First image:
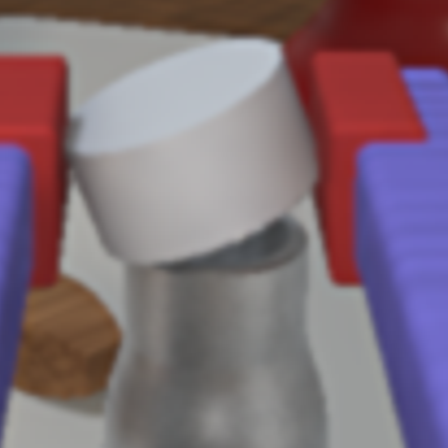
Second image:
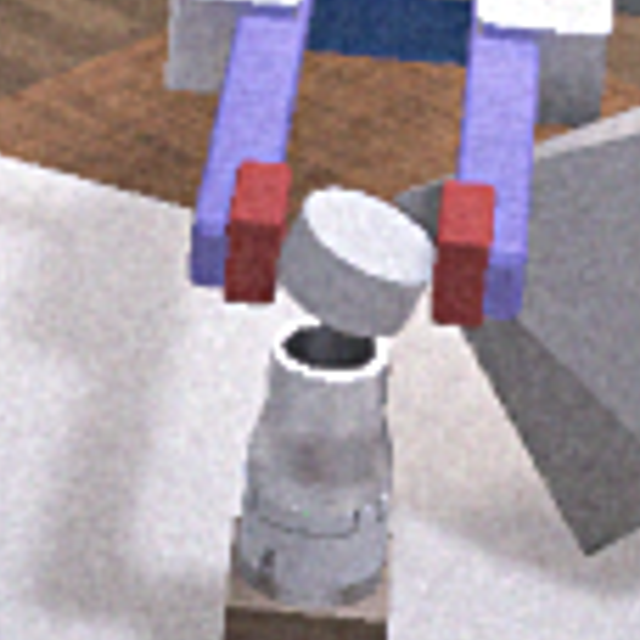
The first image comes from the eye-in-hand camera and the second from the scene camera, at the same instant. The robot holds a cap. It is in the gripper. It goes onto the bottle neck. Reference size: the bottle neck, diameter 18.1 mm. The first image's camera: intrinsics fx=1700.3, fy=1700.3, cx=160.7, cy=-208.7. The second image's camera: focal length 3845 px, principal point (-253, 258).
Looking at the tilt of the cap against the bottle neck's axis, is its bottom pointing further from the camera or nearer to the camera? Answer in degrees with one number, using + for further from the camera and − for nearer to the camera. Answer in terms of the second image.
1
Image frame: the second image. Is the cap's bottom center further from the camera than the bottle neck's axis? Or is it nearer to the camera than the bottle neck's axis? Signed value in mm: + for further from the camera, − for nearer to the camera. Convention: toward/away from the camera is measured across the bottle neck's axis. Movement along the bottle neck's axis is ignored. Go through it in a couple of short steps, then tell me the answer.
The second image: bottom at (339, 292), bottle neck at (330, 348)
The first image: bottom at (213, 201), bottle neck at (215, 232)
Let g be the gap along the axis, d the offset away from the second image's camera, and s the offset to the right in the second image
s ≈ 0.6 mm
In the second image it looks 8.5 mm out along the axis: 0.86 g + 0.51 d = 8.5
In the first image it looks 2.8 mm out along the axis: 0.91 g - 0.41 d - 0.02 s = 2.8
Solving: g = 6.0 mm, d = 6.5 mm
So: 6.5
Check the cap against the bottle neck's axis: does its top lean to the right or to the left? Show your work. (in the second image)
Bottom at (339, 292)
10 mm back along its center line: (368, 241)
If it were straight, that would be at (344, 235)
The difference has a component of 24.2 px to the right
At about 6.75 px/mm, that's 24.2 / 6.75 = 3.6 mm
Its top leans asin(3.6 / 10) = 21° that way, so its bottom points to the left
So: right
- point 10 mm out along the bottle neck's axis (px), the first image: (215, 135)
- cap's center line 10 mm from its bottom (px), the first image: (174, 105)
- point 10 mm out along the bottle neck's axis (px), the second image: (335, 290)
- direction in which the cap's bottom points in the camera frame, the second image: [-0.35, 0.77, 0.54]
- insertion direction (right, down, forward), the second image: [-0.01, 0.87, 0.49]
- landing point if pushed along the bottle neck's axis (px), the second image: (336, 326)
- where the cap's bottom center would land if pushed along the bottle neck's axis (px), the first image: (213, 261)
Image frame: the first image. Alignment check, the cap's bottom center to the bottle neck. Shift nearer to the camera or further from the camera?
further
